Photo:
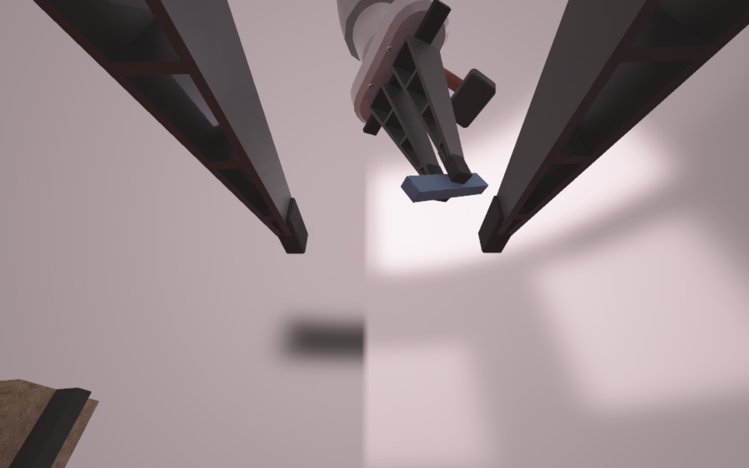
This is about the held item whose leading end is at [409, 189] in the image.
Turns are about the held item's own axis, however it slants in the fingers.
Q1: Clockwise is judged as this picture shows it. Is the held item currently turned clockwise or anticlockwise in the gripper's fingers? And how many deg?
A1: Anticlockwise, 7.3°
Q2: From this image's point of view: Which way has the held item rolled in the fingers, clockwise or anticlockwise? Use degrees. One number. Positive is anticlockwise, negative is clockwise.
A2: +7.3
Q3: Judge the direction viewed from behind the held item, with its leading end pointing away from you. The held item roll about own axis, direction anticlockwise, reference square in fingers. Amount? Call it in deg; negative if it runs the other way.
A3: -7.3
